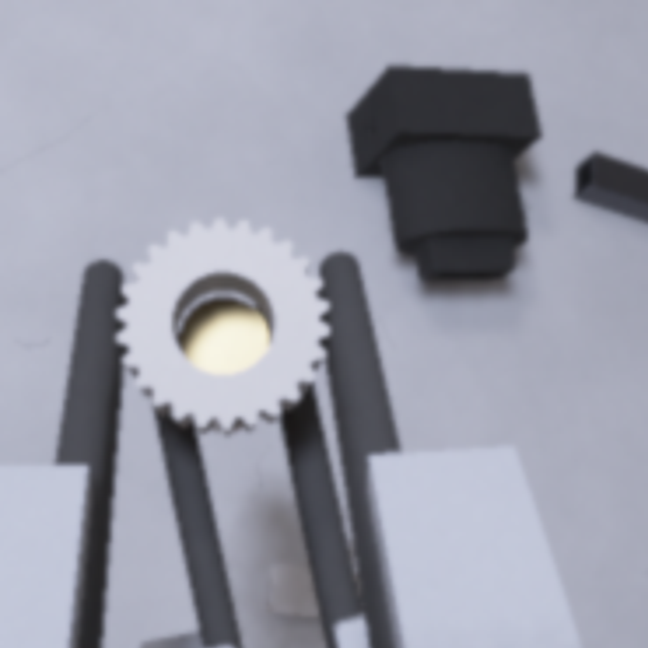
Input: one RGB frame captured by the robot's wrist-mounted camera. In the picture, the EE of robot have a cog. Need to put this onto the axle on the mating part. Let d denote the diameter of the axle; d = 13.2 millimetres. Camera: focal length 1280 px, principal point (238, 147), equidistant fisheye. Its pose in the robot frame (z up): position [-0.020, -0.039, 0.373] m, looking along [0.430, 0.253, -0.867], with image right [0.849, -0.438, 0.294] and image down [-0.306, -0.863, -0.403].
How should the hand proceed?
It's lined up and straight, so slide it straight on.

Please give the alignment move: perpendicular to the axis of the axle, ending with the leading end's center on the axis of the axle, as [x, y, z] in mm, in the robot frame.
[-0.1, 0.0, 0.0]

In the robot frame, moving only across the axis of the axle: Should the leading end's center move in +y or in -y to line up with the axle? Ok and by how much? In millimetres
0 mm

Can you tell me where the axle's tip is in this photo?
(223, 339)

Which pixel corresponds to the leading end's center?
(223, 338)

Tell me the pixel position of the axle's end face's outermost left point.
(178, 339)

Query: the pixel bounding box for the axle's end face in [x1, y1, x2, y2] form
[178, 296, 267, 383]

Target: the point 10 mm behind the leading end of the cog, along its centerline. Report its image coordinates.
(223, 328)

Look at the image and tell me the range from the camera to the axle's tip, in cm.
18.9 cm

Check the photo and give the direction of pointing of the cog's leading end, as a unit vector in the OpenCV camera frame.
[0.00, 0.28, 0.96]

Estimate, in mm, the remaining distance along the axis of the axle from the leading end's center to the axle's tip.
Hard to tell when looking along the axis: roughly 0 to 11 mm. A side view would help.

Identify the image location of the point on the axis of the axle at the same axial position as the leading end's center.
(223, 338)

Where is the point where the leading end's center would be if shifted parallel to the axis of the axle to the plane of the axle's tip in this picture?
(223, 339)
